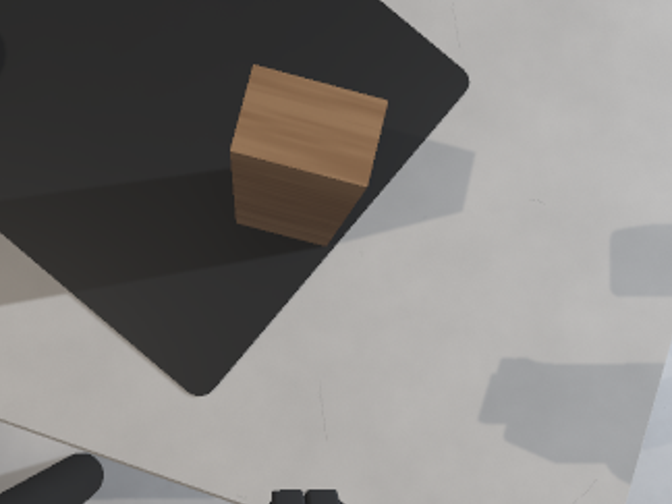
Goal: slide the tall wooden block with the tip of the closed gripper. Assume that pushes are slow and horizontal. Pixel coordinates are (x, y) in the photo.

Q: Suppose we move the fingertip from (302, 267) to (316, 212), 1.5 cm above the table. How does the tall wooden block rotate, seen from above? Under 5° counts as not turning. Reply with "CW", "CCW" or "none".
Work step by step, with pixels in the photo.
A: In the photo, it goes mostly up.
The center of mass is at (297, 174). Projected to the push's height, it's at (290, 197).
The push's line passes right of the center of mass.
Pushing up, right of the center of mass, turns it counterclockwise.
Answer: CCW
